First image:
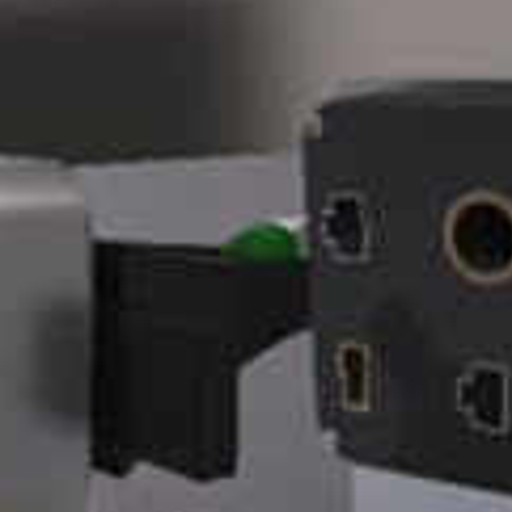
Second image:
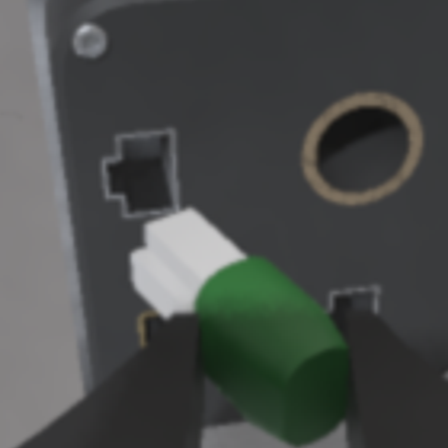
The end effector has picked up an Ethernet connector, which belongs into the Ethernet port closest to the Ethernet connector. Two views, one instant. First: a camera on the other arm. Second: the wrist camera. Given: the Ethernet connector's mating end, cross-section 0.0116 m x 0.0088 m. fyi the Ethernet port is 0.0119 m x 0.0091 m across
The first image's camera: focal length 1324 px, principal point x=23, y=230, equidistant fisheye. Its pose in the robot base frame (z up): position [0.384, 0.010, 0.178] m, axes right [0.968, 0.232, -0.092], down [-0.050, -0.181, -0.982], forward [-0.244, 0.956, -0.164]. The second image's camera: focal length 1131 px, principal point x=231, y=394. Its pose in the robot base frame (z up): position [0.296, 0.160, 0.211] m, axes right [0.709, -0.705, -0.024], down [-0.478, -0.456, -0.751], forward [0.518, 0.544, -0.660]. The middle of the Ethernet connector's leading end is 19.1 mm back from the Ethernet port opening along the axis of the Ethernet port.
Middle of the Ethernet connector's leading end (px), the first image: x=292, y=249
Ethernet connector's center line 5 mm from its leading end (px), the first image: x=285, y=254

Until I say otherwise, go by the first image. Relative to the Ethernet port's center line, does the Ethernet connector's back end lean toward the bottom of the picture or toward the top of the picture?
Down

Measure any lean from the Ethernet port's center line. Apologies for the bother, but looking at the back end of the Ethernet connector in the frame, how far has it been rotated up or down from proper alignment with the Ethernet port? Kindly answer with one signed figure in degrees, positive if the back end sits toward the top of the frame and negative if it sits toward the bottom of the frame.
-7°
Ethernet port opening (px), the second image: x=148, y=174
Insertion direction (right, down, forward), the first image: [0.74, -0.18, 0.65]
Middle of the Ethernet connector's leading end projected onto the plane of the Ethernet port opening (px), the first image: x=350, y=230
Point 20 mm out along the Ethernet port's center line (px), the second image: x=167, y=255
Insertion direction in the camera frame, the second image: [-0.18, -0.65, 0.74]
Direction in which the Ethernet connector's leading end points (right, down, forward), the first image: [0.44, -0.20, 0.88]
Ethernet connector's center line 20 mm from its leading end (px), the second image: x=256, y=338
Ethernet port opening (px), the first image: x=348, y=227
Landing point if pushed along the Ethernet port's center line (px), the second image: x=151, y=177
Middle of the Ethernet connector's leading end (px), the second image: x=170, y=254

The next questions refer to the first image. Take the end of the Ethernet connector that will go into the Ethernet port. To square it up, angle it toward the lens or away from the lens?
Toward the lens

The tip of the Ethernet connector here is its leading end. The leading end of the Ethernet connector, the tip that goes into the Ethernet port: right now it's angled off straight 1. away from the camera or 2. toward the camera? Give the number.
1
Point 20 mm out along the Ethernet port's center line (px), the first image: x=287, y=246
